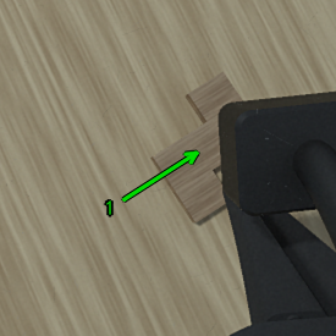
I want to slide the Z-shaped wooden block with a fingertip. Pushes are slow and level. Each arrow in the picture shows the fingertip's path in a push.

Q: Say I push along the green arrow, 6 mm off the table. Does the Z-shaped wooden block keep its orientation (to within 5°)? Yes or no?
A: Yes

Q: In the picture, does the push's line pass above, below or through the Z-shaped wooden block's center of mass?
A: Through it

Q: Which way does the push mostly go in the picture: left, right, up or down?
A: right
